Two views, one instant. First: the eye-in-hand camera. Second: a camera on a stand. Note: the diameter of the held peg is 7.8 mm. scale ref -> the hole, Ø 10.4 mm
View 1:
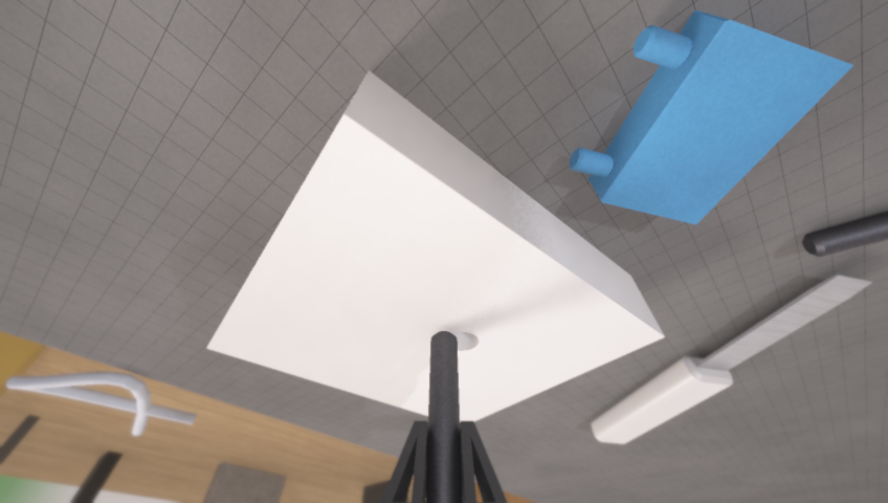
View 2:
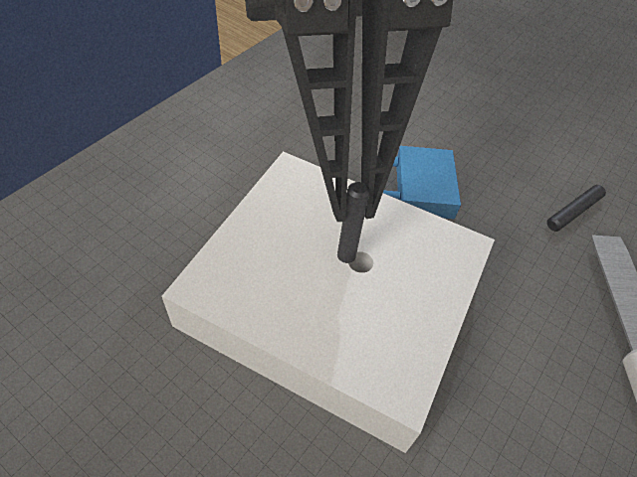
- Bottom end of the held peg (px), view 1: (443, 336)
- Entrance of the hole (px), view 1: (461, 341)
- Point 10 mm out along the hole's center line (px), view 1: (463, 373)
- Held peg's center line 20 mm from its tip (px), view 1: (443, 405)
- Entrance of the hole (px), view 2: (360, 262)
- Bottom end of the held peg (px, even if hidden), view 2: (346, 256)
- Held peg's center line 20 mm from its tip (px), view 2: (351, 226)
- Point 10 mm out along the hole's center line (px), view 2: (364, 247)
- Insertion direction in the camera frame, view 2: [-0.06, 0.61, 0.79]
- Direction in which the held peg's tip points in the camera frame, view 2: [-0.06, 0.61, 0.79]
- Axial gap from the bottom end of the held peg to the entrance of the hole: 0.1 mm
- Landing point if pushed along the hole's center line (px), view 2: (346, 257)
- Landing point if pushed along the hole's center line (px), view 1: (443, 335)
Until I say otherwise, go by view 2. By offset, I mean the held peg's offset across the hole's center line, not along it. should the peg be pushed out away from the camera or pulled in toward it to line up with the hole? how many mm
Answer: pulled in toward the camera, 0.9 mm
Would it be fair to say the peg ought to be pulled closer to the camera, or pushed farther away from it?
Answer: pulled
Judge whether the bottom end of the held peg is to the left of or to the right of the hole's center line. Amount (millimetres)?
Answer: 6.2 mm left
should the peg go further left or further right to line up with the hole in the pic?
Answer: further right
